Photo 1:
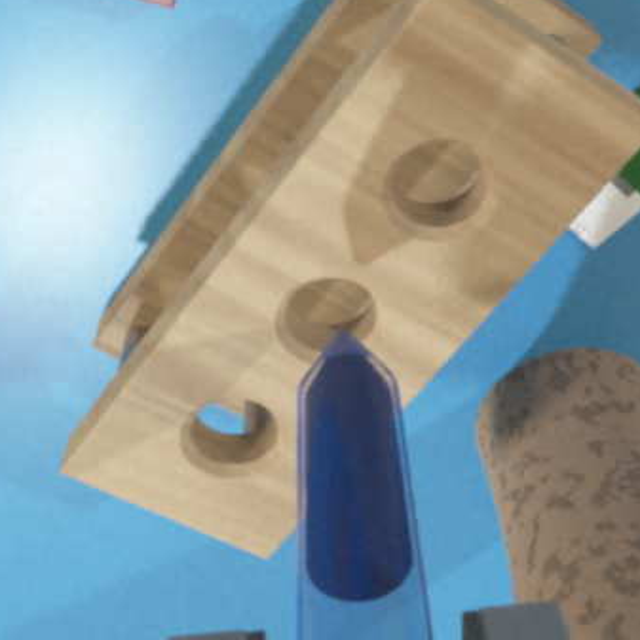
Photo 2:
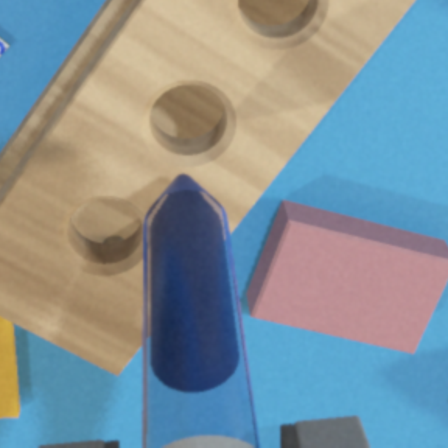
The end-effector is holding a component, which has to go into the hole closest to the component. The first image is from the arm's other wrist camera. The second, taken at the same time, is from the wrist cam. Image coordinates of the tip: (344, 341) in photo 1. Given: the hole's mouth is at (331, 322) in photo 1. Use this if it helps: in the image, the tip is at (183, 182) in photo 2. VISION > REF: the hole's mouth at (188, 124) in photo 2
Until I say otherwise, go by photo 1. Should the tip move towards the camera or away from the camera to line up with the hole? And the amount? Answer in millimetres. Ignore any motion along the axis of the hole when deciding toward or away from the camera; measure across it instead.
Away, 4.3 mm

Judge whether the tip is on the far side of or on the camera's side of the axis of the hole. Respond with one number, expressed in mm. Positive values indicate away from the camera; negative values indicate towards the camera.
-4.3

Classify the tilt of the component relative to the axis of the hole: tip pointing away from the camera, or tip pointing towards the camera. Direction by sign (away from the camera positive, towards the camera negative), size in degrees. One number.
4

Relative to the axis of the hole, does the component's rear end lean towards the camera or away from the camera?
Towards

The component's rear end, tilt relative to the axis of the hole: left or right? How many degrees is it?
0°

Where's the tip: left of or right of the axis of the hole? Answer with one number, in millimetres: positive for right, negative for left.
1.4

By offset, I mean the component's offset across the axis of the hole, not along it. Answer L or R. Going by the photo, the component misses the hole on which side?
R
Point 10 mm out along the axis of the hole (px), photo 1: (335, 376)
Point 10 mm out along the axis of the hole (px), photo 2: (191, 156)
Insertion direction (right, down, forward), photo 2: [-0.07, -0.31, 0.95]
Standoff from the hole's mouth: 9.1 mm
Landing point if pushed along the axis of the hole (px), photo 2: (181, 151)
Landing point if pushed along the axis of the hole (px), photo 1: (341, 293)
